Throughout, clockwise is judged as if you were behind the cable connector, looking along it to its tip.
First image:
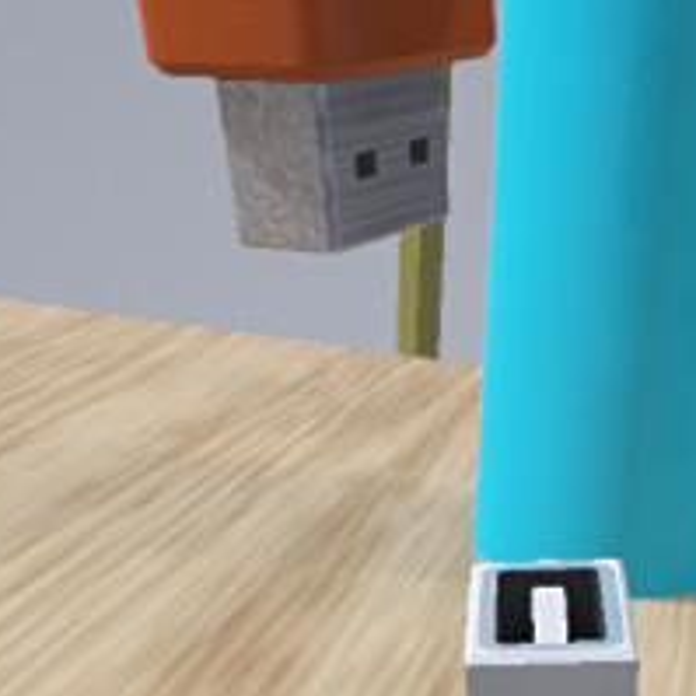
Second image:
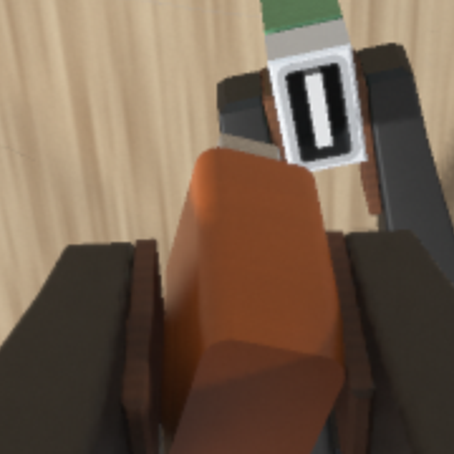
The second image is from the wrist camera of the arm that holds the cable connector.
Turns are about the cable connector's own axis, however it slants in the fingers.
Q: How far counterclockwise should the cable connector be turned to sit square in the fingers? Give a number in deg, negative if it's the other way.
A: 18

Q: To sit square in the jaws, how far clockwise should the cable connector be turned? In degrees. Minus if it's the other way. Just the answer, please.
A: -18
